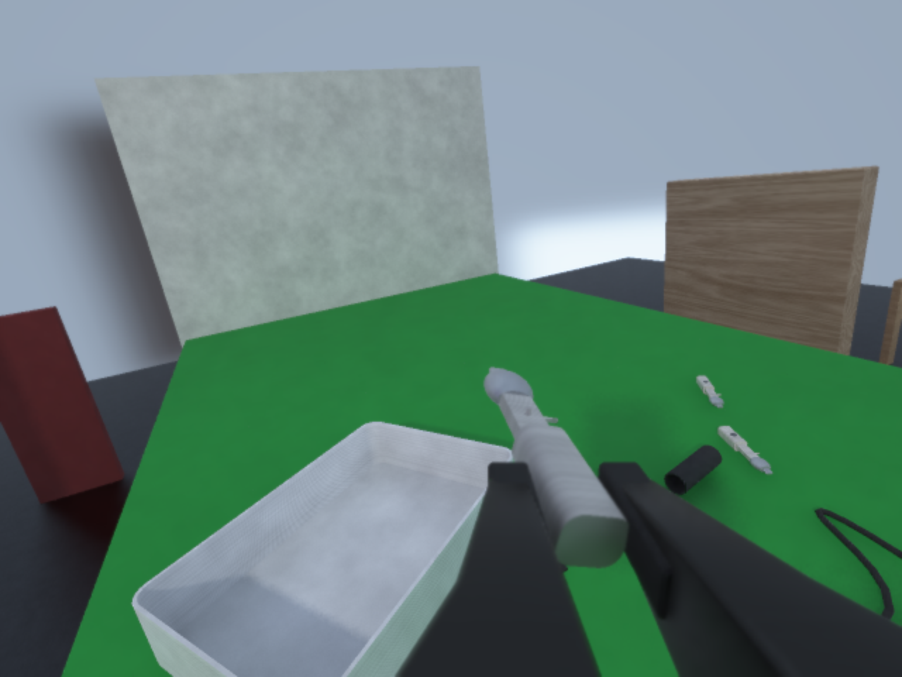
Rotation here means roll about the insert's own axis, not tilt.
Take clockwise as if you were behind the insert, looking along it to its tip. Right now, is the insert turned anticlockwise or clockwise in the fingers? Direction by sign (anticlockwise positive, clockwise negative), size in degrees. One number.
-12

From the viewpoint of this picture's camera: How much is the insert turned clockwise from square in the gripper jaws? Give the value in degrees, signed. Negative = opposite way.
12

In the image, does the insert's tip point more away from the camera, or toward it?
away
